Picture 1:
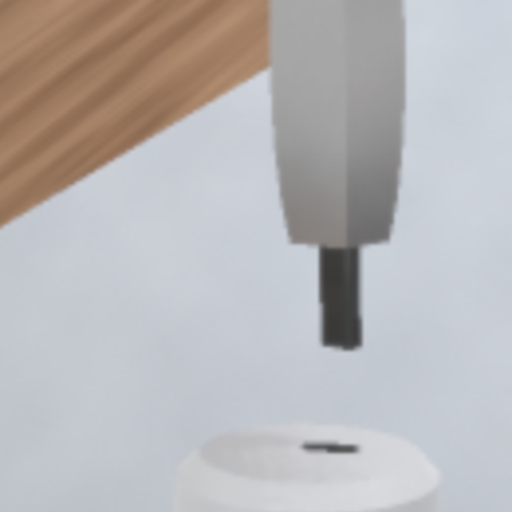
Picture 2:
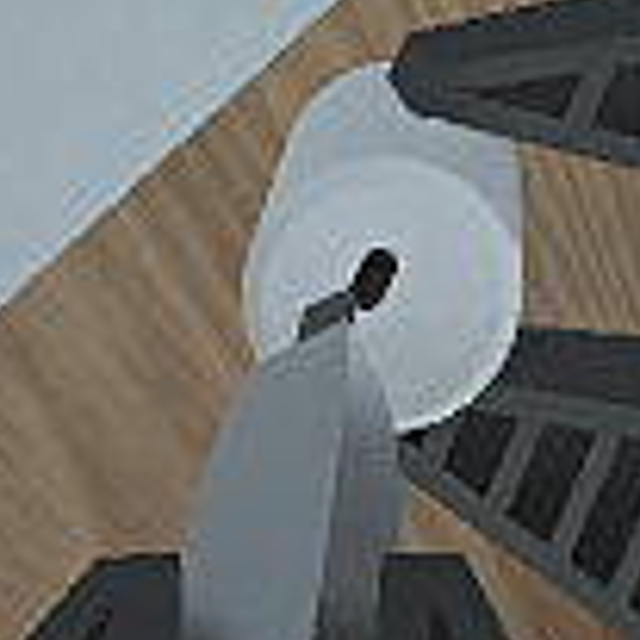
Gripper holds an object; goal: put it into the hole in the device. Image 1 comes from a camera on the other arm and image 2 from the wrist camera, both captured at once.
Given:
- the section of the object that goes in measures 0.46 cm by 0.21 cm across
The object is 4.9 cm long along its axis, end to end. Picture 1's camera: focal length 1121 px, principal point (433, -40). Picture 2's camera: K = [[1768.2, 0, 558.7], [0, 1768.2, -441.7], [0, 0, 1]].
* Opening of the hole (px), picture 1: (330, 447)
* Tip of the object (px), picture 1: (340, 345)
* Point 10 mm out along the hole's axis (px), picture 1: (336, 335)
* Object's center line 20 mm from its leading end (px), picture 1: (338, 136)
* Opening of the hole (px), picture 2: (373, 279)
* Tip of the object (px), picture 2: (329, 307)
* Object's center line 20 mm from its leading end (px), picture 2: (306, 460)
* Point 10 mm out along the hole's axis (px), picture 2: (363, 333)
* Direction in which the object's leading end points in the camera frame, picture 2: [-0.05, -0.10, 0.99]
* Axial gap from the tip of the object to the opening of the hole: 8.5 mm
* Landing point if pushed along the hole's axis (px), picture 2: (339, 262)
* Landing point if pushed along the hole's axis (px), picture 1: (335, 439)
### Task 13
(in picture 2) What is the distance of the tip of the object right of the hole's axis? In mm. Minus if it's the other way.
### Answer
-3.1
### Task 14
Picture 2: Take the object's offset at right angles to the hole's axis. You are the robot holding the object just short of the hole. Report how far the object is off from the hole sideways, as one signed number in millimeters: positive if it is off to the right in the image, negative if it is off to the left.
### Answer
-3.1 mm
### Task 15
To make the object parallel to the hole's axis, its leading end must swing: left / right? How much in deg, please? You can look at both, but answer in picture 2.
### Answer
2° right
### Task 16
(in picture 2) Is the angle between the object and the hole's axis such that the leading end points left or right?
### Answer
Left
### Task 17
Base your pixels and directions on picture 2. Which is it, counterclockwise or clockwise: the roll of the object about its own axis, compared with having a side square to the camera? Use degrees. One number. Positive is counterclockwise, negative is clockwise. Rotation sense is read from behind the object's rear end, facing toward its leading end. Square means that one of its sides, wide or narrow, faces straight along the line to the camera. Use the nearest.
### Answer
+35
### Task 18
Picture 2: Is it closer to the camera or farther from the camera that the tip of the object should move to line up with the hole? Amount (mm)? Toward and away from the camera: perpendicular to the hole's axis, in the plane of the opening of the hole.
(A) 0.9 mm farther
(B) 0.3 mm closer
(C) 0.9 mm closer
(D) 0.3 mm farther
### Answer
A
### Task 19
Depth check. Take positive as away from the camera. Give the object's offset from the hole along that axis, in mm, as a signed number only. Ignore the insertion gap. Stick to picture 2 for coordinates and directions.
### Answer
-0.9
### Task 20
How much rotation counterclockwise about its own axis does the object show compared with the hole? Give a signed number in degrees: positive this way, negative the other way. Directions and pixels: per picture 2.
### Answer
-35
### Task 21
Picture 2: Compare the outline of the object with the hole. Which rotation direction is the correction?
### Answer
Counterclockwise
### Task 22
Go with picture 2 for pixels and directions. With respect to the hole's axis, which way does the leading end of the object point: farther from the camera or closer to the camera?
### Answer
Closer
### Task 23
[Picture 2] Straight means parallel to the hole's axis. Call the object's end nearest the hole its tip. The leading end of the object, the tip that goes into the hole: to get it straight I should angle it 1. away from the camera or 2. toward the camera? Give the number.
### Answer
1
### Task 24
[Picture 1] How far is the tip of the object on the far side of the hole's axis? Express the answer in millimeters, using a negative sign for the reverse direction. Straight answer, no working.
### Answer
+3.2
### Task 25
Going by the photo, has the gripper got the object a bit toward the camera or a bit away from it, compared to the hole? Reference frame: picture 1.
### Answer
A bit away from the camera, 3.2 mm.
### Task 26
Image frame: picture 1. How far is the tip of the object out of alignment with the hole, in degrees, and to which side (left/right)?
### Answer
4 degrees, right
